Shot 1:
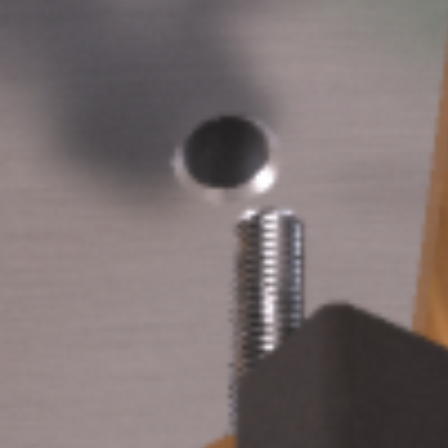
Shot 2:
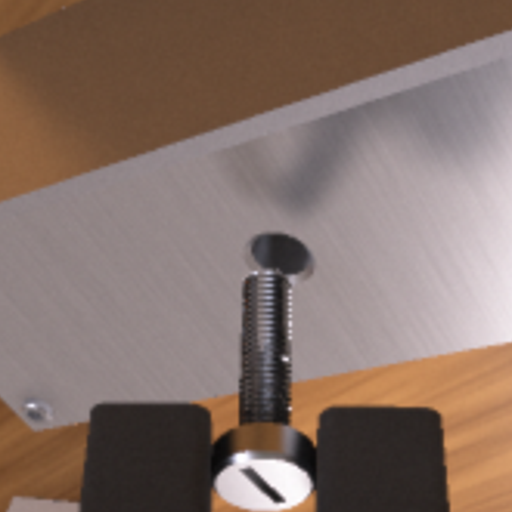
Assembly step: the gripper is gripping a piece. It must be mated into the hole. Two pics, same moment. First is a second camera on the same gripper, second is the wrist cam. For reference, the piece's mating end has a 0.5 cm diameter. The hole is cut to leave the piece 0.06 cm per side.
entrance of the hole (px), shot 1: [227, 159]
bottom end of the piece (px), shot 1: [269, 229]
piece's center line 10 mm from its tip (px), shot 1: [267, 342]
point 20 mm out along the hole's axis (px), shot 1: [260, 343]
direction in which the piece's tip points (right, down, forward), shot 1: [0.05, -0.81, 0.58]
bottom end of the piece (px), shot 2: [267, 284]
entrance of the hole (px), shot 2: [279, 259]
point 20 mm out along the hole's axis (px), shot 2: [232, 405]
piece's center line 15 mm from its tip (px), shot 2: [264, 403]
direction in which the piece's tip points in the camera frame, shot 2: [0.05, -0.81, 0.58]
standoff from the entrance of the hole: 6.3 mm
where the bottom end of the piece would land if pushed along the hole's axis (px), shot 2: [281, 240]
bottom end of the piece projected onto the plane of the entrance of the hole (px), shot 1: [258, 175]

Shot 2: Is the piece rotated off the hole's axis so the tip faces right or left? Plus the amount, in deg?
left, 12°

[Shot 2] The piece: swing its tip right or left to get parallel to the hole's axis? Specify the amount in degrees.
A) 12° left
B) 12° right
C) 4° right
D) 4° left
B

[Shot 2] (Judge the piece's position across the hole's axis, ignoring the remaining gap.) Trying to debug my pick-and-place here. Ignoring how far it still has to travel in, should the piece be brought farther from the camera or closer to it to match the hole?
Farther
